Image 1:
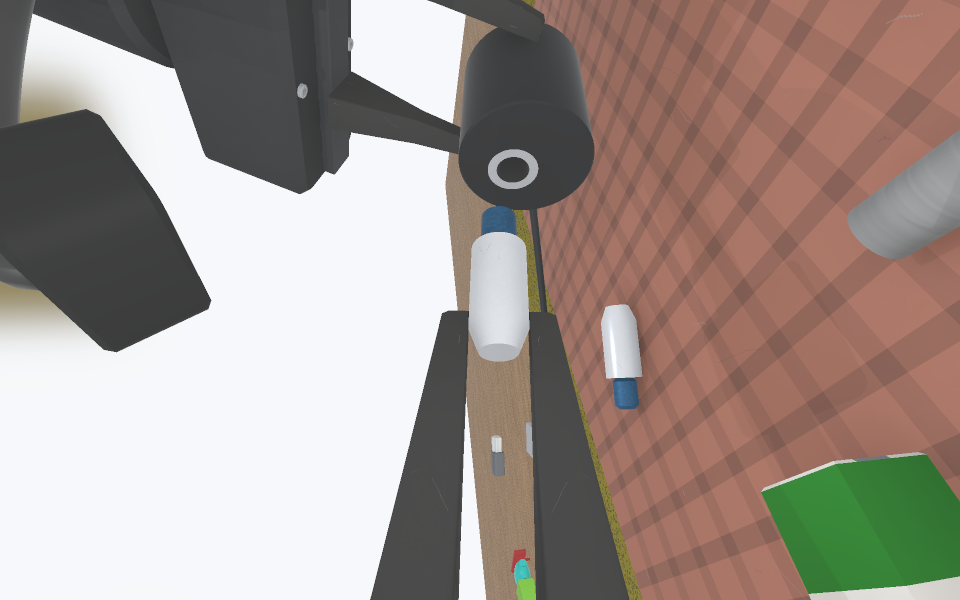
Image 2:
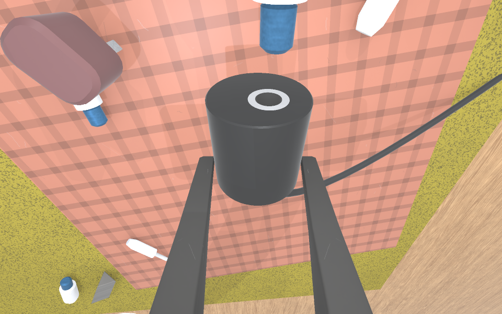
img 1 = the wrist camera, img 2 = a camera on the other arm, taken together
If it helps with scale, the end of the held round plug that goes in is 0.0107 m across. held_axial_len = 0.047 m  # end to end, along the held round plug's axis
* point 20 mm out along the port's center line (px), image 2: [271, 46]
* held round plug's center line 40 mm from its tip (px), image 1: [498, 328]
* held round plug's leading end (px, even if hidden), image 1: [498, 214]
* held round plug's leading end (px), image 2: [275, 50]

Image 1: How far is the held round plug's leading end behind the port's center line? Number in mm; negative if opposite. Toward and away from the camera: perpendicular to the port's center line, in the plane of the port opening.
-0.4
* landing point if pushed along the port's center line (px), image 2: [271, 105]
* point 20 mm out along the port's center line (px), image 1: [514, 214]
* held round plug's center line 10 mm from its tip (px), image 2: [278, 14]

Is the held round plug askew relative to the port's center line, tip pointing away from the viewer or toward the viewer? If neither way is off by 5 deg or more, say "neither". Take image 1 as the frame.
neither

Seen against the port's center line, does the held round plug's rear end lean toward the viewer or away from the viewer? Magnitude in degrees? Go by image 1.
0 deg
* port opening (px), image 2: [268, 99]
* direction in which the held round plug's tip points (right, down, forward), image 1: [0.02, -0.84, 0.54]
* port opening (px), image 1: [512, 170]
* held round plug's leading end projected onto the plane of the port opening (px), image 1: [498, 169]

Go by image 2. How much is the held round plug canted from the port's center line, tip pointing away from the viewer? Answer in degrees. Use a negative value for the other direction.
0
